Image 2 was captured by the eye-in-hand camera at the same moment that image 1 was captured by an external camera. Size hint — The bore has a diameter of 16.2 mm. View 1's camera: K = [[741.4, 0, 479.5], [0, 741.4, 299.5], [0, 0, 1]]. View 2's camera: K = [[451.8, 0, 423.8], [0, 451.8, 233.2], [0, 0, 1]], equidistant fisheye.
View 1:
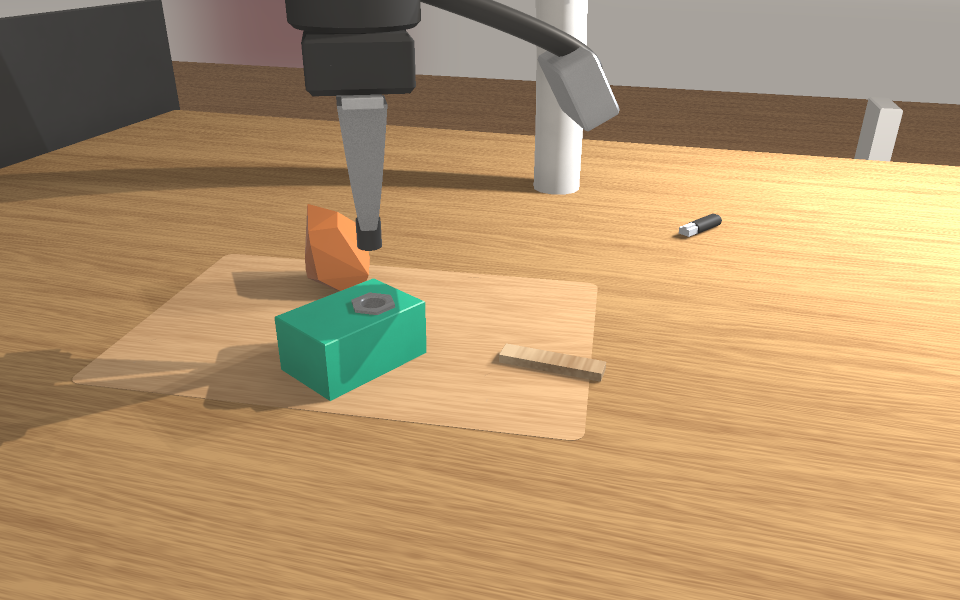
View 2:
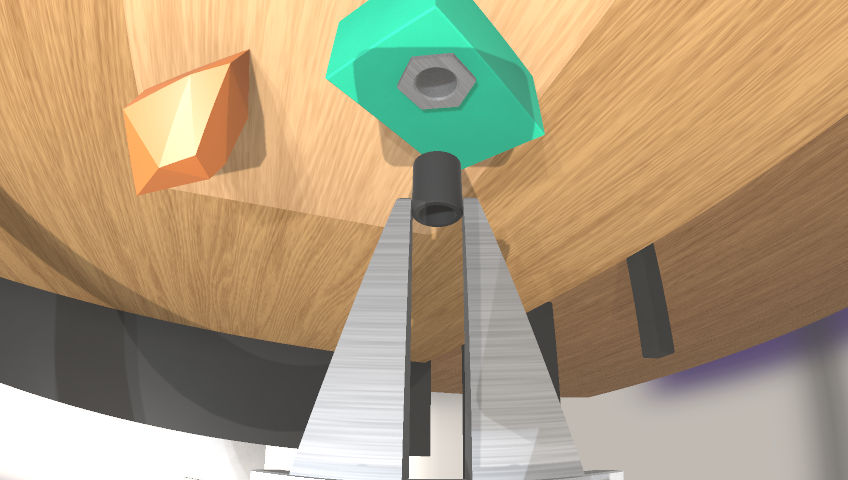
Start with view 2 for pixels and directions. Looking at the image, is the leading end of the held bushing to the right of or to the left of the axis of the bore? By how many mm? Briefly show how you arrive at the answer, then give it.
Leading end at [437, 166], bore at [436, 84]
Gap along the axis ≈ 40.2 mm
Pushed straight in, it lands at [436, 84]
Its miss has a component of 0.0 px left
Scale that way ≈ 2.59 px/mm
Offset = 0.0 / 2.59 = 0.0 mm
So: 0.0 mm

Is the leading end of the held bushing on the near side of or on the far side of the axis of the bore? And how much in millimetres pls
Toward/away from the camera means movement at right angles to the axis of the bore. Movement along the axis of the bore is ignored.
0.0 mm

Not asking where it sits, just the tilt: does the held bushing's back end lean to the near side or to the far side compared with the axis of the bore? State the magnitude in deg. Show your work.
If it were straight, the held bushing would be seen about 53° from end-on
It's seen about 53° from end-on
Its back end leans 53 - 53 = 0°
So: 0°
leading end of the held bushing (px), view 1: [369, 246]
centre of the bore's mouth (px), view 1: [373, 302]
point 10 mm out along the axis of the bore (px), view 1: [372, 288]
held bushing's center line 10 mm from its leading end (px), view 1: [368, 231]
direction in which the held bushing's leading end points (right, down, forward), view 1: [-0.01, 0.89, 0.45]
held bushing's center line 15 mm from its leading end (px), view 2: [437, 204]
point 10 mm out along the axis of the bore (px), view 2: [436, 102]
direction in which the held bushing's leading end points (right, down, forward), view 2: [0.01, -0.88, 0.48]
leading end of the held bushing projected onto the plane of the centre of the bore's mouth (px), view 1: [373, 302]

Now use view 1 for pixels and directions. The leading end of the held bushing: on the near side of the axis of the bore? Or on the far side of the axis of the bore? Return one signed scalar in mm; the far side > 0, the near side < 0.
0.0
